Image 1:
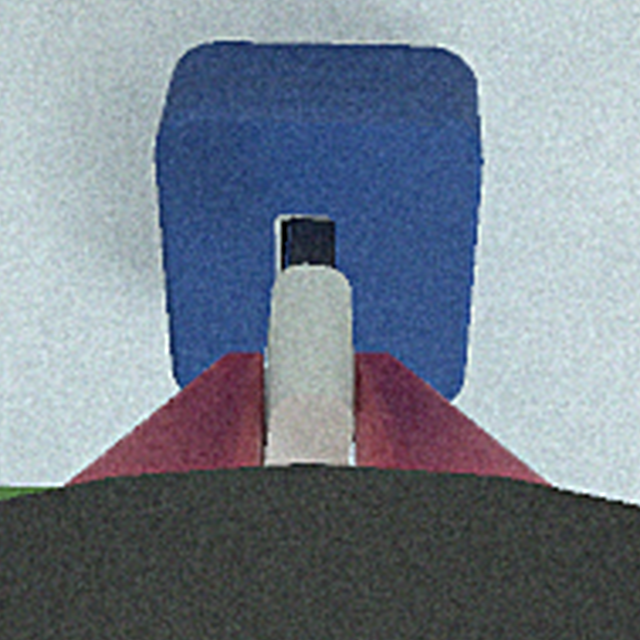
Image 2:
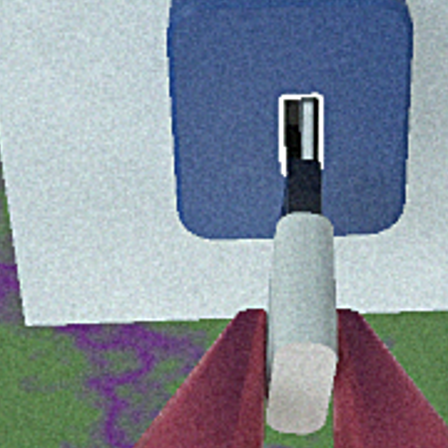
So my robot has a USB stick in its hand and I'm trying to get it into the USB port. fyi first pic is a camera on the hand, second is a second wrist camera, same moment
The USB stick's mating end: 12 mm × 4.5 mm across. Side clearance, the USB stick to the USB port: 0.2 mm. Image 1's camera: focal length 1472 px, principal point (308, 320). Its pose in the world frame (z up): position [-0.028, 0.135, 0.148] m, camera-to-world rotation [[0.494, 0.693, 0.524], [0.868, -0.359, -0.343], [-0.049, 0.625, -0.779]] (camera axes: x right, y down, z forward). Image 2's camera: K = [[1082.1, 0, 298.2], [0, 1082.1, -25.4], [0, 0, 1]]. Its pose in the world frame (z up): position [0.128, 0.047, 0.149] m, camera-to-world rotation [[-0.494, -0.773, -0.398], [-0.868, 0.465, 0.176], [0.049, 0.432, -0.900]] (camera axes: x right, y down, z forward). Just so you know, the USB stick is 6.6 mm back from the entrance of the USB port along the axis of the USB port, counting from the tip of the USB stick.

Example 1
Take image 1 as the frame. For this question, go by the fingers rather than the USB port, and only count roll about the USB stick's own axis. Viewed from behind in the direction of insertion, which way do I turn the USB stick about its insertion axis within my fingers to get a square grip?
Anticlockwise
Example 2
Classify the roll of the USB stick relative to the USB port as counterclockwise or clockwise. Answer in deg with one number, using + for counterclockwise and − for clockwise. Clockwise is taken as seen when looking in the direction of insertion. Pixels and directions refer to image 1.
-6
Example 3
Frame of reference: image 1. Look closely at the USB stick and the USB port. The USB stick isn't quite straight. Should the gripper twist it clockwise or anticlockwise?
anticlockwise
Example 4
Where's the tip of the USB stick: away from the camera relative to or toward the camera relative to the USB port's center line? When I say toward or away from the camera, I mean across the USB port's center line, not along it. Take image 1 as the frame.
Toward
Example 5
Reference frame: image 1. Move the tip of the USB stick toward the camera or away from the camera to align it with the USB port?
Away
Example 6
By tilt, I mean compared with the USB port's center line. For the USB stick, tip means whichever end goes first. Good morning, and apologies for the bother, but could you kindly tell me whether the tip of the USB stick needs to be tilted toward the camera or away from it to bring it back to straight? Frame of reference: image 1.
Toward
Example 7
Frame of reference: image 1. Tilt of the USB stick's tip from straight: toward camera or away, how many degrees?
Away, 6°
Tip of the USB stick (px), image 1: (306, 269)
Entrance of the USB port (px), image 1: (304, 267)
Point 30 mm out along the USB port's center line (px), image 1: (287, 466)
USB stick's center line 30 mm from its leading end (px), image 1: (305, 455)
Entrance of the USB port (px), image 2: (301, 135)
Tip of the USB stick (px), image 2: (300, 191)
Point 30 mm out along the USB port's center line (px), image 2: (315, 282)
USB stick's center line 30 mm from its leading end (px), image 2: (300, 374)
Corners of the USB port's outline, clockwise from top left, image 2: (283, 97), (319, 96), (318, 171), (284, 172)
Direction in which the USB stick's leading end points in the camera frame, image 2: [0.00, -0.52, 0.85]
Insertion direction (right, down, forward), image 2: [-0.05, -0.43, 0.90]
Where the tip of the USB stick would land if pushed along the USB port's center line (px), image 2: (297, 163)
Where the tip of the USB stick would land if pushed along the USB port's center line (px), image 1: (309, 231)
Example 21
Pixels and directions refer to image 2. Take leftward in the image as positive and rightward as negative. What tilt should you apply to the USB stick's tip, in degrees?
3°
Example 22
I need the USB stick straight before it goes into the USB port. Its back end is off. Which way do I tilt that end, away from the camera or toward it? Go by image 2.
Toward the camera.
